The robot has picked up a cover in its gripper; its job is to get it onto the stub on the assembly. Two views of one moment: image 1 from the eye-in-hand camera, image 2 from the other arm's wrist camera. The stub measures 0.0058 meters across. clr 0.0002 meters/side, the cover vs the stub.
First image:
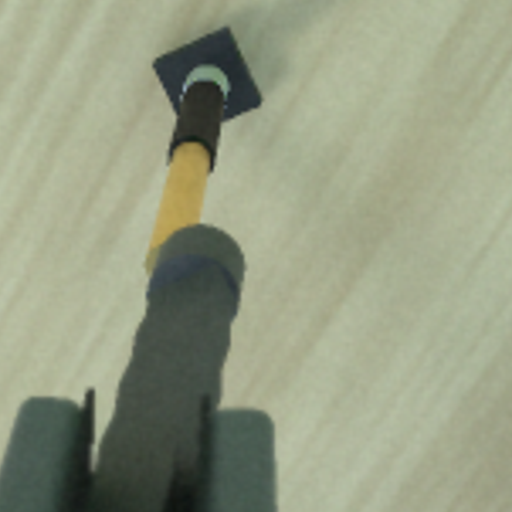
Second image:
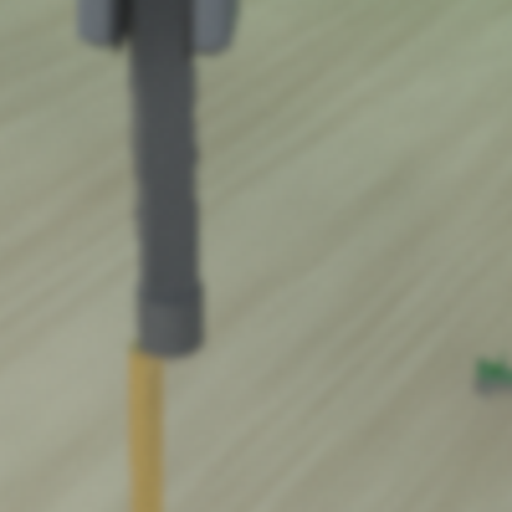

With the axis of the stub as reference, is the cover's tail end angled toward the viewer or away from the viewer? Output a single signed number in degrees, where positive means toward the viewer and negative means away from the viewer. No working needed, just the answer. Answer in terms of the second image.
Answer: -1
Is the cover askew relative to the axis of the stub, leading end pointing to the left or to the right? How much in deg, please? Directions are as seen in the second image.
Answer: right, 2°
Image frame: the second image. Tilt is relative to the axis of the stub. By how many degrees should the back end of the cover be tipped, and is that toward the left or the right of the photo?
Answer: 2°, toward the right.
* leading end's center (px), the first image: (201, 265)
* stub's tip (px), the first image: (168, 265)
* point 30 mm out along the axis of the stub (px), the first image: (144, 378)
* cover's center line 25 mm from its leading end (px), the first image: (179, 354)
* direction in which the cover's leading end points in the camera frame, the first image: [0.08, -0.37, 0.92]
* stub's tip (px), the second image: (145, 345)
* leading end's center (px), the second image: (171, 342)
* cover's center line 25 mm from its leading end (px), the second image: (166, 200)
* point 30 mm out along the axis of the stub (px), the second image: (144, 175)
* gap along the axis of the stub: 1 mm
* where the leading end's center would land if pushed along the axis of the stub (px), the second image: (171, 345)
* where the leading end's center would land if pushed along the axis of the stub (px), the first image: (201, 263)
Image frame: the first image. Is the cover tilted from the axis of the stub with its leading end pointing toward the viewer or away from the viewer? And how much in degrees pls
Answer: 0°
